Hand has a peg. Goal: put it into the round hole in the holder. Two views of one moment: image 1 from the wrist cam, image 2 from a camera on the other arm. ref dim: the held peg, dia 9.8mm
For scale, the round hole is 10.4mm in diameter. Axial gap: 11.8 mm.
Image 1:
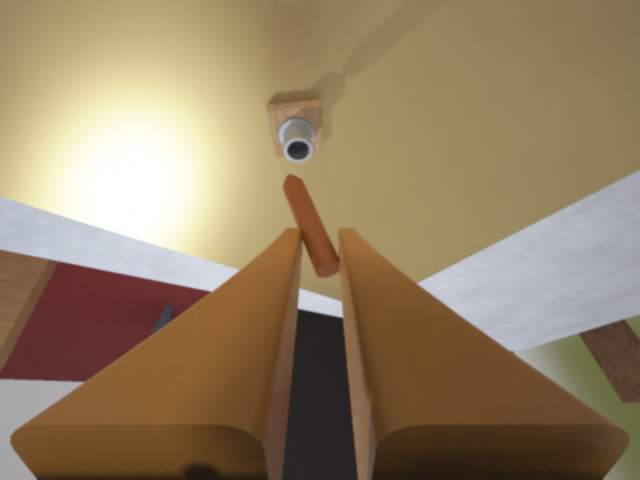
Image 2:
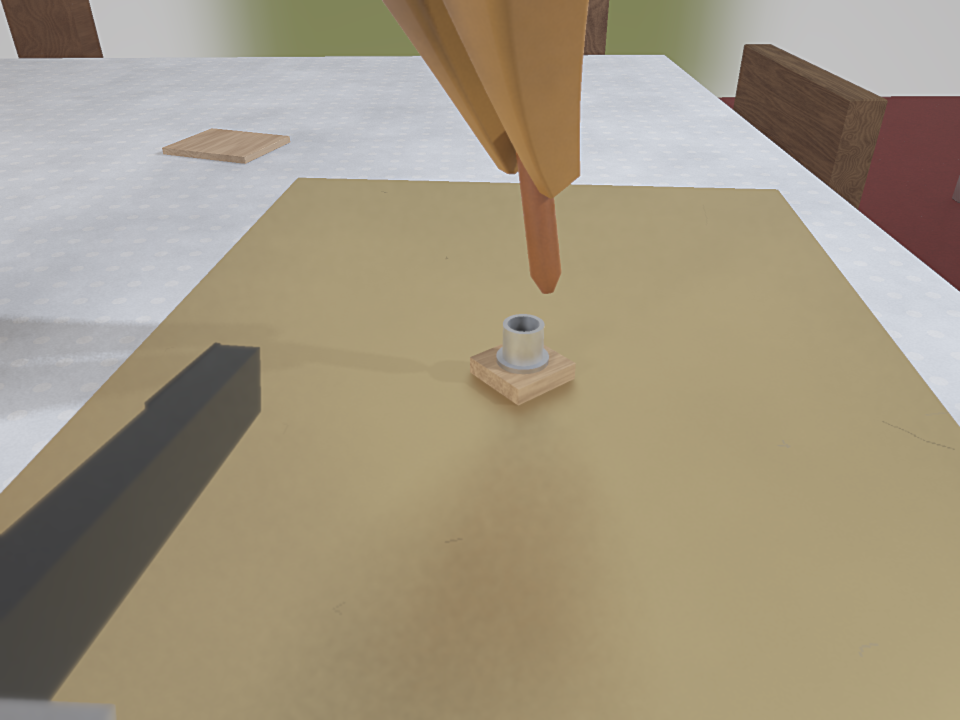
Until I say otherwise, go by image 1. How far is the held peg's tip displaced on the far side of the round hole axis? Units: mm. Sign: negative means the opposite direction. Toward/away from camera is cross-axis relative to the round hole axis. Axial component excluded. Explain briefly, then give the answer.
Image 1: tip at (289, 177), round hole at (298, 150)
Image 2: tip at (547, 292), round hole at (523, 323)
Let g be the gap along the axis, d the offset away from image 1's camera, and s the offset to the right in image 1
s ≈ -4.8 mm
In image 1 it looks 11.3 mm out along the axis: 0.58 g + 0.81 d + 0.02 s = 11.3
In image 2 it looks 10.2 mm out along the axis: 0.88 g + 0.3 d + 0.38 s = 10.2
Solving: g = 11.7 mm, d = 5.7 mm
=> 5.7

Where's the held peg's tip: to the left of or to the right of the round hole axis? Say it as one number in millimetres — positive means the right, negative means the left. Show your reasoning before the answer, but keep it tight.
Tip at (289, 177), round hole at (298, 150)
Gap along the axis ≈ 11.8 mm
Pushed straight in, it lands at (288, 161)
Its miss has a component of 10.2 px to the left
Scale that way ≈ 2.13 px/mm
Offset = 10.2 / 2.13 = 4.8 mm
=> -4.8

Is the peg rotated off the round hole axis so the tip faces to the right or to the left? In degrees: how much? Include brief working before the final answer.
Tip at (289, 177)
50 mm back along its center line: (327, 266)
If it were straight, that would be at (294, 272)
The difference has a component of 33.2 px to the right
At about 2.83 px/mm, that's 33.2 / 2.83 = 11.7 mm
Its back end leans asin(11.7 / 50) = 14° that way, so its tip points to the left
=> left, 14°

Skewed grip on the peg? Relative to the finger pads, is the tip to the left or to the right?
left
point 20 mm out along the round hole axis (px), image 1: (300, 179)
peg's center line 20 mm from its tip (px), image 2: (541, 229)
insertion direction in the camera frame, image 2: [0.00, 0.85, 0.53]
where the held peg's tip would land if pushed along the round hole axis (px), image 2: (546, 324)

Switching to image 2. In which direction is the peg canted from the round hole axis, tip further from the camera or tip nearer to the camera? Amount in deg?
nearer, 11°

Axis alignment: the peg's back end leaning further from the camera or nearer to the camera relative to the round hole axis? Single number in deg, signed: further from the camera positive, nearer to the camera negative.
11
